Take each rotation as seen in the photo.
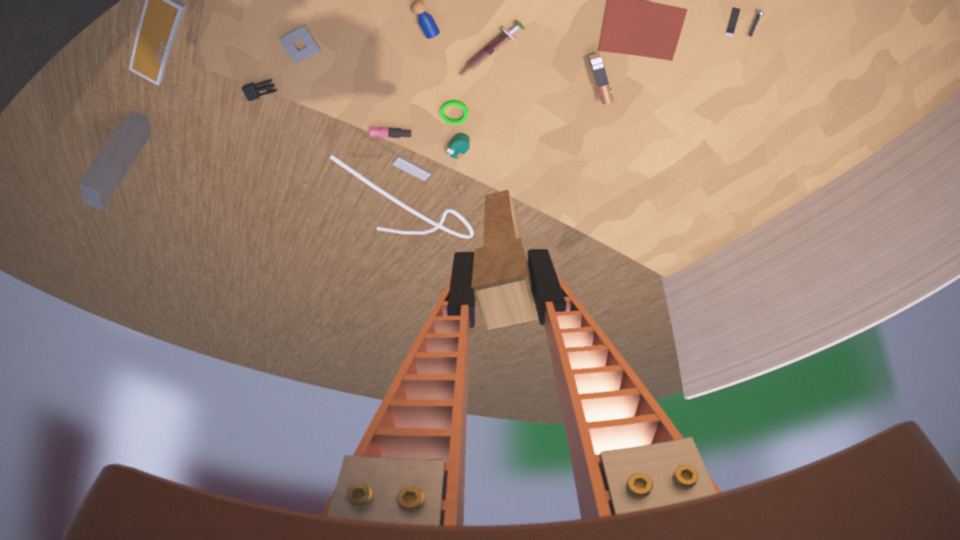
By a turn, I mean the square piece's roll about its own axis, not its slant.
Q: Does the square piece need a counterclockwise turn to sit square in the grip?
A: No

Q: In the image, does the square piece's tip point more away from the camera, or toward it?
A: Away

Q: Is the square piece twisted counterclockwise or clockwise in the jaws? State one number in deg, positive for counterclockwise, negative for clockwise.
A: +13.3
